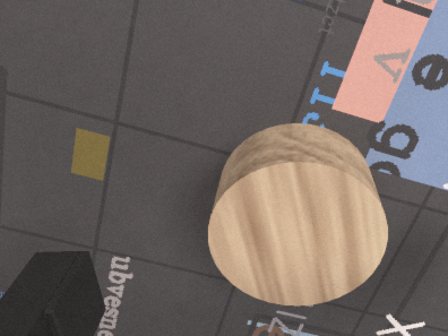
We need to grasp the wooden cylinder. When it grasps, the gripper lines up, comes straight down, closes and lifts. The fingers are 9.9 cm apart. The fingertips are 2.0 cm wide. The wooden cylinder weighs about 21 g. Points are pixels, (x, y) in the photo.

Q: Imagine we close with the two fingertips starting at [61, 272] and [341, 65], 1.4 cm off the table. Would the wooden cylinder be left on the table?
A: Yes.
